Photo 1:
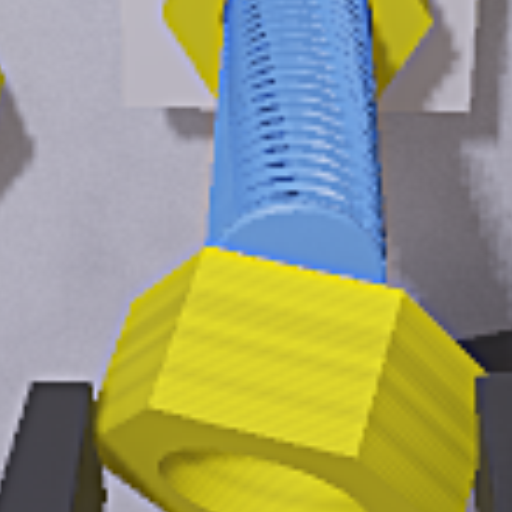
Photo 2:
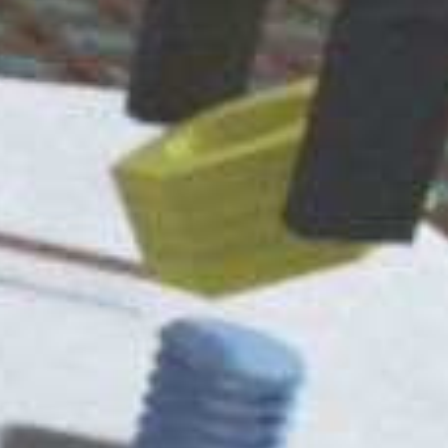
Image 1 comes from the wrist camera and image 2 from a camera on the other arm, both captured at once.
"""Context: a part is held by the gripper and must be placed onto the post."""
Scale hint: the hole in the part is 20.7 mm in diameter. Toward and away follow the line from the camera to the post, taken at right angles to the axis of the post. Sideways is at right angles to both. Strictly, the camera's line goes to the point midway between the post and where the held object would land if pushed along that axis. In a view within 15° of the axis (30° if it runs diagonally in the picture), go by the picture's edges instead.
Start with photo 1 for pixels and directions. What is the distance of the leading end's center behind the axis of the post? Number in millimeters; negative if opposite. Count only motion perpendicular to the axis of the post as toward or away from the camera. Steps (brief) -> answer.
Photo 1: leading end at [311, 341], post at [296, 281]
Photo 2: leading end at [289, 245], post at [234, 344]
Let g be the gap along the axis, d the offset away from photo 1's camera, and s the offset to the right in photo 1
s ≈ 1.6 mm
In photo 1 it looks 6.0 mm out along the axis: 0.58 g + 0.82 d - 0.01 s = 6.0
In photo 2 it looks 14.3 mm out along the axis: 0.94 g - 0.18 d - 0.28 s = 14.3
Solving: g = 15.1 mm, d = -3.3 mm
=> -3.3

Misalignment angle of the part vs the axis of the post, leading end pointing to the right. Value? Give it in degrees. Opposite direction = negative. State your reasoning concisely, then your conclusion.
Leading end at [311, 341]
10 mm back along its center line: [284, 432]
If it were straight, that would be at [312, 405]
The difference has a component of 29.0 px to the left
At about 10.67 px/mm, that's 29.0 / 10.67 = 2.7 mm
Its tail end leans asin(2.7 / 10) = 16° that way, so its leading end points to the right
=> +16

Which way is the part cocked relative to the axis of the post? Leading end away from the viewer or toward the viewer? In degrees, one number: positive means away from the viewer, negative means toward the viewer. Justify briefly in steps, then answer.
If it were straight, the part would be seen about 37° from end-on
It's seen about 66° from end-on
Its tail end leans 66 - 37 = 29° away from the viewer, so its leading end points toward the viewer
=> -29

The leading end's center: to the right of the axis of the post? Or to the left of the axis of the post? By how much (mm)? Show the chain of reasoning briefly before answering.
Leading end at [311, 341], post at [296, 281]
Gap along the axis ≈ 15.0 mm
Pushed straight on, it lands at [310, 255]
Its miss has a component of 14.8 px to the right
Scale that way ≈ 9.51 px/mm
Offset = 14.8 / 9.51 = 1.6 mm
=> right, 1.6 mm
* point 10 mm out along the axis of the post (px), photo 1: [296, 337]
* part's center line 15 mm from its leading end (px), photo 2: [250, 138]
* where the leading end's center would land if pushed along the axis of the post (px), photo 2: [262, 351]
